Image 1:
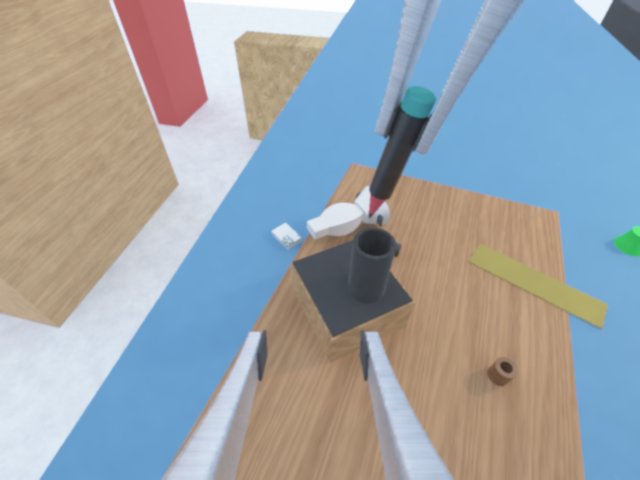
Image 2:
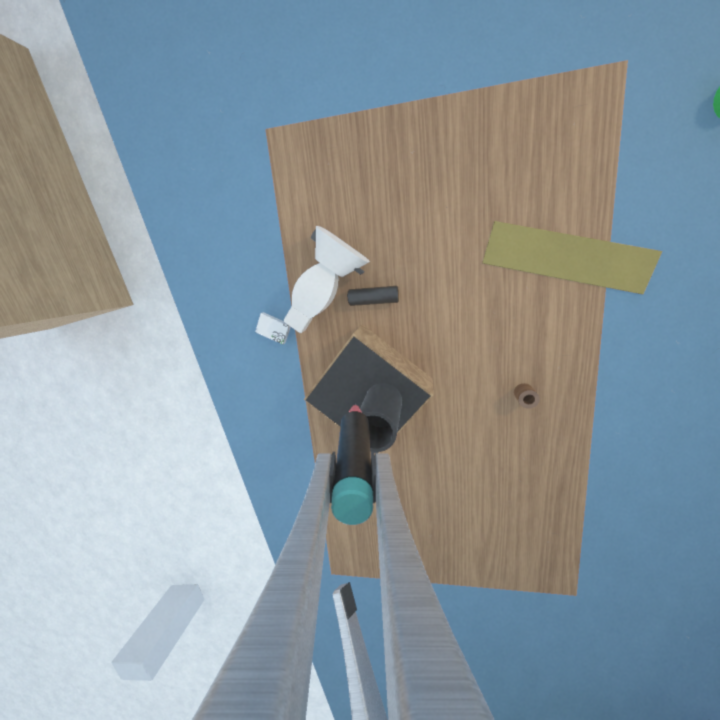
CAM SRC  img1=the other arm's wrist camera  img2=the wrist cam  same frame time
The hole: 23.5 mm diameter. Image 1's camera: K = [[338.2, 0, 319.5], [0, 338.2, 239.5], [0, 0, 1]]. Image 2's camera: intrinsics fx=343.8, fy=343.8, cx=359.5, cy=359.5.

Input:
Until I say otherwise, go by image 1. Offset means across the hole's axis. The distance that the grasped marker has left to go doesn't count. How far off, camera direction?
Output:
21.6 mm too far from the camera.

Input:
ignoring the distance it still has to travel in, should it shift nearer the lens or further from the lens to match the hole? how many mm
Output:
nearer the lens, 21.6 mm

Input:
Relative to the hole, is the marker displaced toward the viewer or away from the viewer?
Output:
Away from the viewer

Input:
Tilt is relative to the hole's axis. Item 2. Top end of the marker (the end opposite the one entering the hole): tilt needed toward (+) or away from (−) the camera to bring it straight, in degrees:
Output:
-3°

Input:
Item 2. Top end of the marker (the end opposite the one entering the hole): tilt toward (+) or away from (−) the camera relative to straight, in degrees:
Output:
3°

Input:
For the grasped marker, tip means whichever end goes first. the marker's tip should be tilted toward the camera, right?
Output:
yes

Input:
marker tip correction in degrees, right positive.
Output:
10

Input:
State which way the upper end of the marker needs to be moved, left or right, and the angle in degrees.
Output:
Left, 10 degrees

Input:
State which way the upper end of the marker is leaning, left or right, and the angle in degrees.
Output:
Right, 10 degrees

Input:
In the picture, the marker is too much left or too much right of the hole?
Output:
Too much left

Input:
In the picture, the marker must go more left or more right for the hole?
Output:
More right

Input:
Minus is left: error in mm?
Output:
-6.4 mm
